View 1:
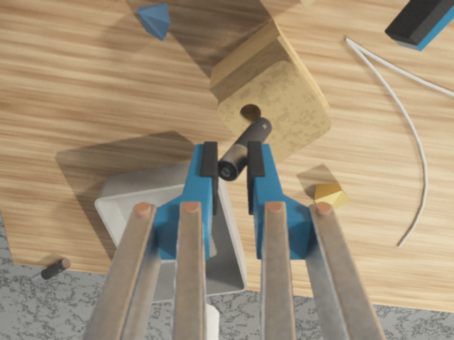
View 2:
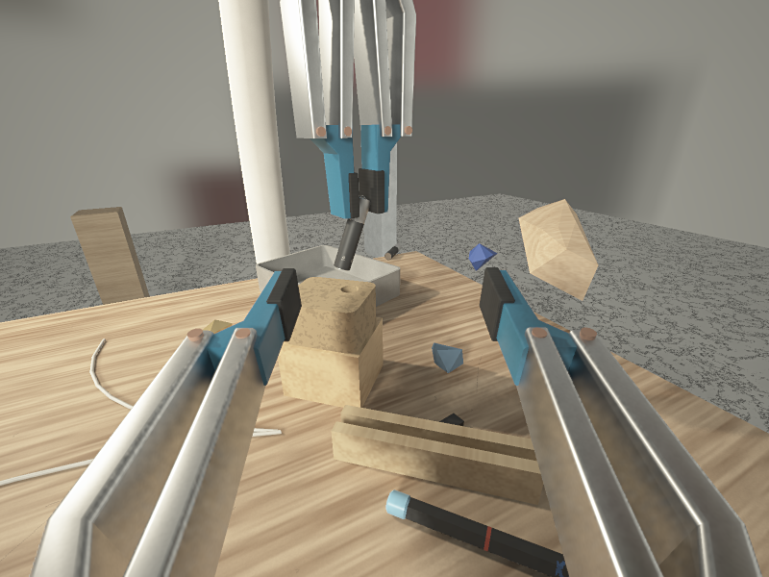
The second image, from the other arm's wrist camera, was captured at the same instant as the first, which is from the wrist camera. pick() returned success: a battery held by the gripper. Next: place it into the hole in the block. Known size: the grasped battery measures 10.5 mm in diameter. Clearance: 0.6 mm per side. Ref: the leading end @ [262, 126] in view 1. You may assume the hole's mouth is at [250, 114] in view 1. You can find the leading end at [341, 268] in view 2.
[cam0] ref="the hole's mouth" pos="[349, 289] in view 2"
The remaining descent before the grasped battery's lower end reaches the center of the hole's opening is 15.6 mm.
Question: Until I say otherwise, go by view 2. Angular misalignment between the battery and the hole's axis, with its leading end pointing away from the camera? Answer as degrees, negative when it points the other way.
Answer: -12
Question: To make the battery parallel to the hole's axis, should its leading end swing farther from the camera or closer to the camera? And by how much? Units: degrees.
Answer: Farther, 12°
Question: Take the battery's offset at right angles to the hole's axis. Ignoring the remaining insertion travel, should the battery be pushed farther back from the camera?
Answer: Yes.
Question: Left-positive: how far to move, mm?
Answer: -4.3 mm
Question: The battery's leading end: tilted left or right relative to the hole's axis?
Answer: Left
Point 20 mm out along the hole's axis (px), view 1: [252, 131]
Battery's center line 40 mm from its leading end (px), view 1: [230, 166]
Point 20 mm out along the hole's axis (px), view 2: [348, 259]
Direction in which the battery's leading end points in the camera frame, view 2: [-0.31, 0.93, 0.18]
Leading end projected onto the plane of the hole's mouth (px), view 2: [343, 291]
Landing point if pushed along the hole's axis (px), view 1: [260, 113]
